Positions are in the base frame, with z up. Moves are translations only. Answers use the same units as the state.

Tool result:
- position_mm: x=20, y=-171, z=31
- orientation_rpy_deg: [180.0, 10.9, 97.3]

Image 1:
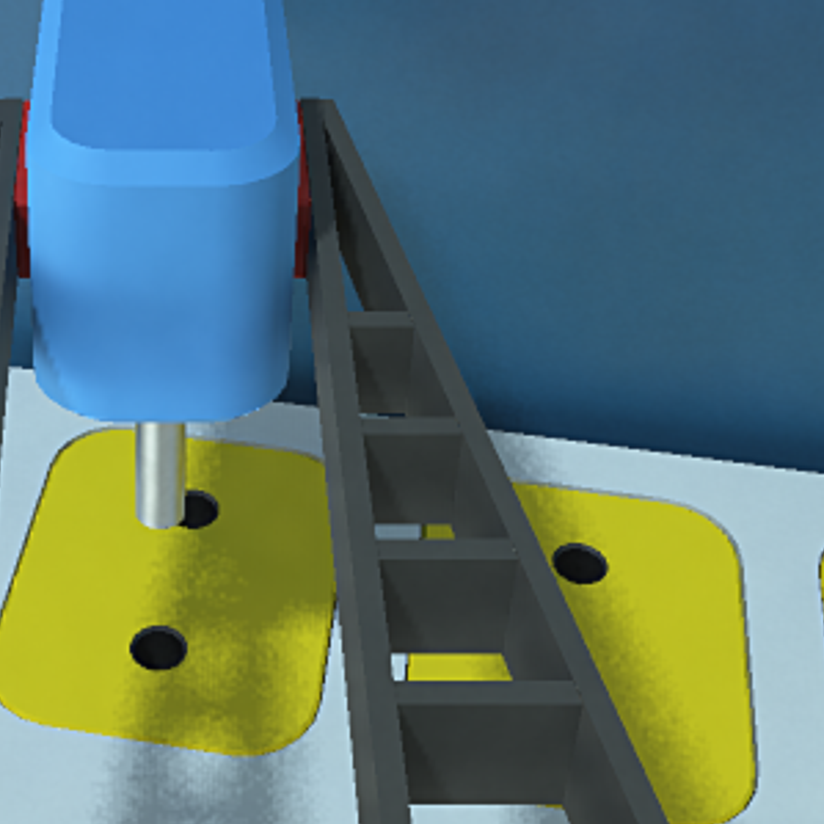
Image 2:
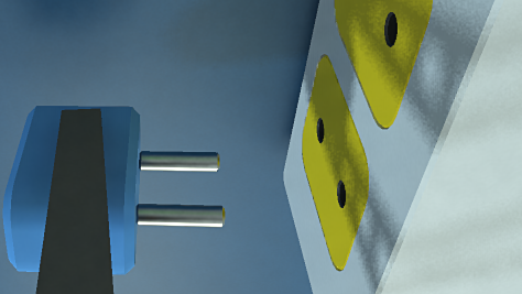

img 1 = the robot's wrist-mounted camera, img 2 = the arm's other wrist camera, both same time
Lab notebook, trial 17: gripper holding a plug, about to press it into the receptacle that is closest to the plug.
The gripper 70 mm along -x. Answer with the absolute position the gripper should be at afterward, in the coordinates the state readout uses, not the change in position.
x=-50, y=-171, z=31
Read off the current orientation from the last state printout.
[180.0, 10.9, 97.3]
